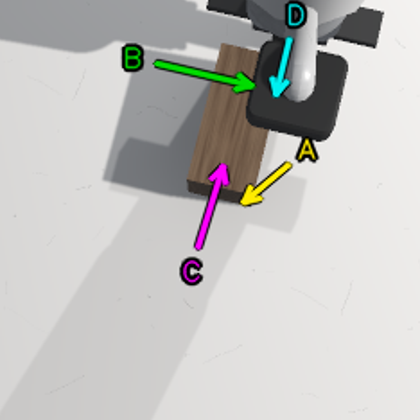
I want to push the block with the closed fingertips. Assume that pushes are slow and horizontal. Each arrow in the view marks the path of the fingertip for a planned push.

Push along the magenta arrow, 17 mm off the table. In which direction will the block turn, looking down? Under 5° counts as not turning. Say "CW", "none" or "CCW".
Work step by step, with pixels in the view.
The push goes from (198, 247) to (222, 166).
In the view, it goes mostly up.
The center of mass is at (236, 125).
The push's line passes through the center of mass.
Pushing up, through the center of mass, slides it with almost no turn.
Answer: none
